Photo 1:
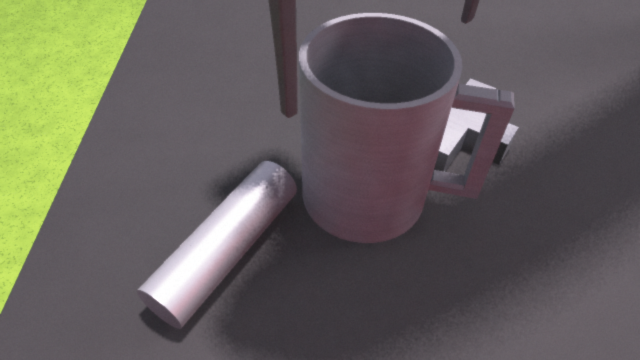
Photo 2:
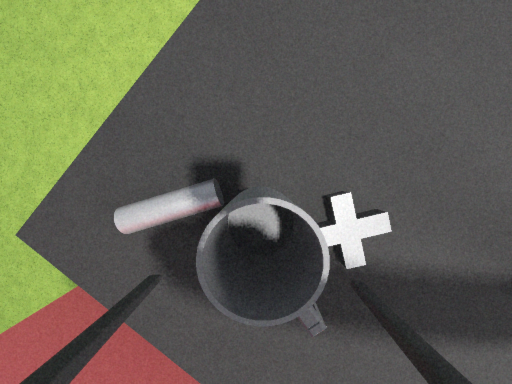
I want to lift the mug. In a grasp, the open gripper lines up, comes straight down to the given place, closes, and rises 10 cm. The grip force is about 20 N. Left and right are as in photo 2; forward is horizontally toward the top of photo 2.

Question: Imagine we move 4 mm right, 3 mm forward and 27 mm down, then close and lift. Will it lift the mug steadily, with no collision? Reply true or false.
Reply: true

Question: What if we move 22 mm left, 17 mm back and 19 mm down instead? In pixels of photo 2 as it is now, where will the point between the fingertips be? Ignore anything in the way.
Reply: [223, 289]

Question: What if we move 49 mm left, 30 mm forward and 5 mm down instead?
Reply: [170, 225]
